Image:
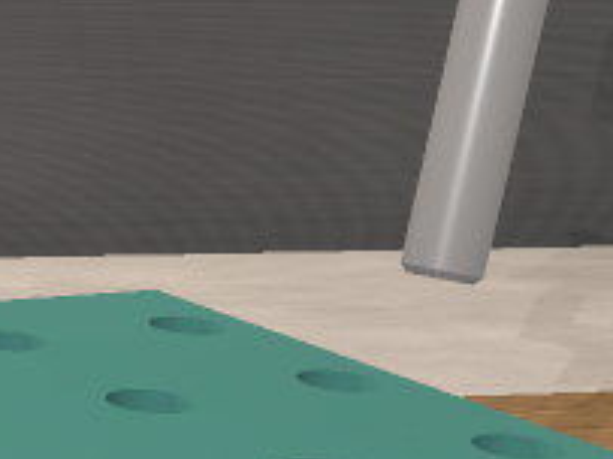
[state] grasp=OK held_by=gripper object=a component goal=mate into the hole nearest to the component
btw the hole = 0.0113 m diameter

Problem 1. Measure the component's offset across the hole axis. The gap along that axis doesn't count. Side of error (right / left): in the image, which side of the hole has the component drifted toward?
Right
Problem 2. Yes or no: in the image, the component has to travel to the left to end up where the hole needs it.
Yes
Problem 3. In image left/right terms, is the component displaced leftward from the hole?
No
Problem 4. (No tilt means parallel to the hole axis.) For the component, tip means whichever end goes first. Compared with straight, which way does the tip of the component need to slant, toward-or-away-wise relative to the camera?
Away from the camera
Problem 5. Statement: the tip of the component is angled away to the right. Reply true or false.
false
